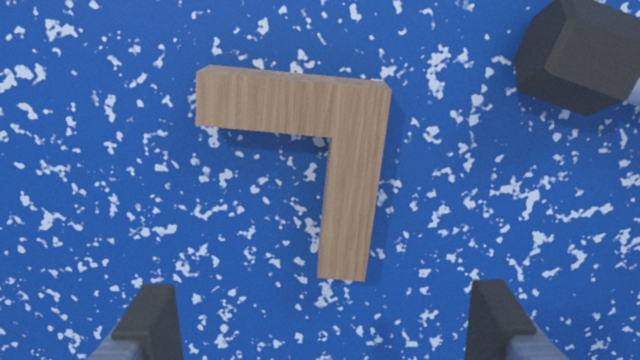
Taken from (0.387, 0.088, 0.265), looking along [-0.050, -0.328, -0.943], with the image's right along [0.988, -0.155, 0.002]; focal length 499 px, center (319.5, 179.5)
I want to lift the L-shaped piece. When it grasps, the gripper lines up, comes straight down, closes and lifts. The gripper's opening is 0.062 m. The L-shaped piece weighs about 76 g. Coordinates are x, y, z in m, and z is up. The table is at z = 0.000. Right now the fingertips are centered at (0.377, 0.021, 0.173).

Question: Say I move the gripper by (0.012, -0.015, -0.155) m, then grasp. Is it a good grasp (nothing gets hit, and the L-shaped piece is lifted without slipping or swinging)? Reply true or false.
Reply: true

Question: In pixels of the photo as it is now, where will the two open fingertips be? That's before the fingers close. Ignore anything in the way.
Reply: (287, 169) and (407, 168)

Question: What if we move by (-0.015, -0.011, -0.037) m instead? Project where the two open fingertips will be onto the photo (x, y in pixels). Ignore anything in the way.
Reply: (174, 292) and (383, 289)
